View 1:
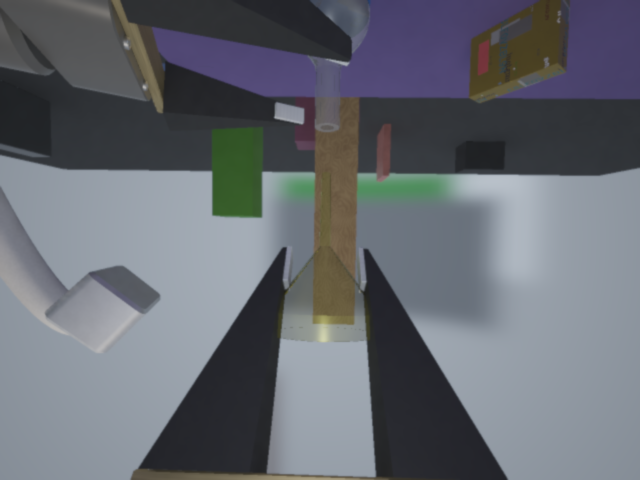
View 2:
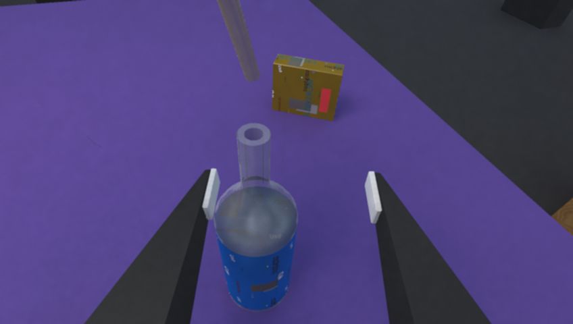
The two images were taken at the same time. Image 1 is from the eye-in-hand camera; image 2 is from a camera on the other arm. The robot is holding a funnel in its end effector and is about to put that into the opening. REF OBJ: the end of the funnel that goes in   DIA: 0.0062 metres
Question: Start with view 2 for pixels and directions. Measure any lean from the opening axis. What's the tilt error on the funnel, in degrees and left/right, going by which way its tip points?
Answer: 14° right

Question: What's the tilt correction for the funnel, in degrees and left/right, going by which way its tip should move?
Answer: 14° left
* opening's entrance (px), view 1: (327,127)
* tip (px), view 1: (326,173)
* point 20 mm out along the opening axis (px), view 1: (326,164)
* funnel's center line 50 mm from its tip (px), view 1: (324,263)
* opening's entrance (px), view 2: (253,134)
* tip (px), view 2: (253,77)
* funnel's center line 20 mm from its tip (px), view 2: (234,19)
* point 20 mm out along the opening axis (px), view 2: (252,90)
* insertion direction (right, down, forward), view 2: [-0.05, 0.69, 0.72]
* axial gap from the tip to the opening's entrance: 25 mm
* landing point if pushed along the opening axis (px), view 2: (254,133)
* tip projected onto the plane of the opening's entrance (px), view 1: (327,128)
